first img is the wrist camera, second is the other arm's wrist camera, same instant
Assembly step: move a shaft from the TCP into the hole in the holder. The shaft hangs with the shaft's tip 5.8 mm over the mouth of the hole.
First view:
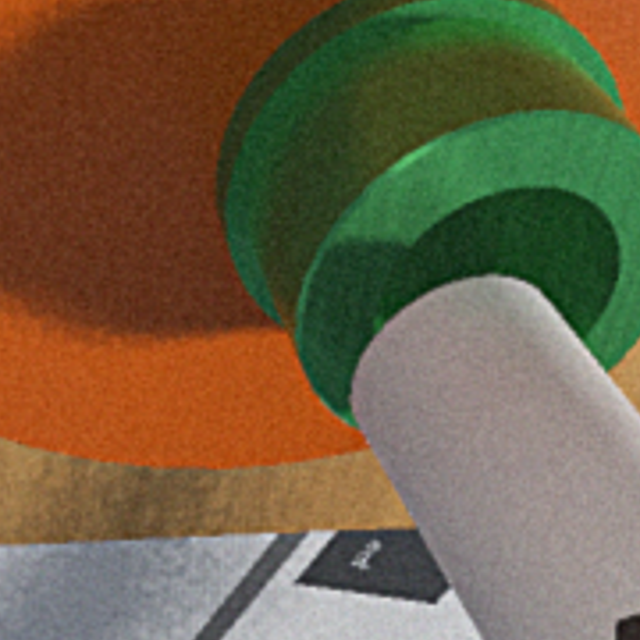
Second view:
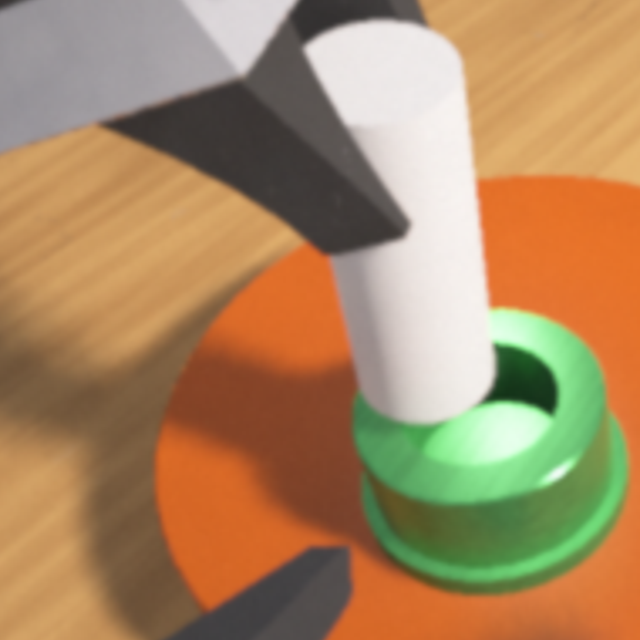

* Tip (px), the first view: (456, 368)
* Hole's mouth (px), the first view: (502, 298)
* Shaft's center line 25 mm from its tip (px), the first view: (612, 594)
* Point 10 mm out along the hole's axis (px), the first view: (549, 374)
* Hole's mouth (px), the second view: (479, 400)
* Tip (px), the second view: (426, 370)
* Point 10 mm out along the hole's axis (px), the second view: (468, 353)
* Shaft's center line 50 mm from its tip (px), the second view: (377, 82)
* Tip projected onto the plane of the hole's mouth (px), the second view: (434, 397)
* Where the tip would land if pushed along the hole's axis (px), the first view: (432, 323)
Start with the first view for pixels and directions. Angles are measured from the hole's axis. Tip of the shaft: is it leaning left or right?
Left.
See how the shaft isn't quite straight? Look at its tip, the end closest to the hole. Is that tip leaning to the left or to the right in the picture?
Left
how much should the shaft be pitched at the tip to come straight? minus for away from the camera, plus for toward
-2°
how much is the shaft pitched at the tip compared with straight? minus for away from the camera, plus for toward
+2°
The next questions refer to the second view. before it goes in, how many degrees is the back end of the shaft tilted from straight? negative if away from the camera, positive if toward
+2°
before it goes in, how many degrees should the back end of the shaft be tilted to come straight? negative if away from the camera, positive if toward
-2°
